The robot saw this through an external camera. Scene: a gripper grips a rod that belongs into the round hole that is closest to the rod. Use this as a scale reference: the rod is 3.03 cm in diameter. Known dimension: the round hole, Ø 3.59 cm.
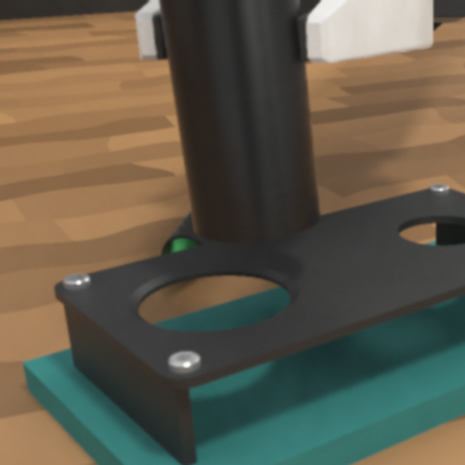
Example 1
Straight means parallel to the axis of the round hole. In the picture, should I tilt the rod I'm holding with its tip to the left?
Yes

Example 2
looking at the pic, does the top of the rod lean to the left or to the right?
left

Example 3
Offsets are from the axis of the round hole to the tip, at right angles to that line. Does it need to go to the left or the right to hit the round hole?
left

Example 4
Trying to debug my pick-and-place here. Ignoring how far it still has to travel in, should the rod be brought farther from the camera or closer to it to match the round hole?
Closer
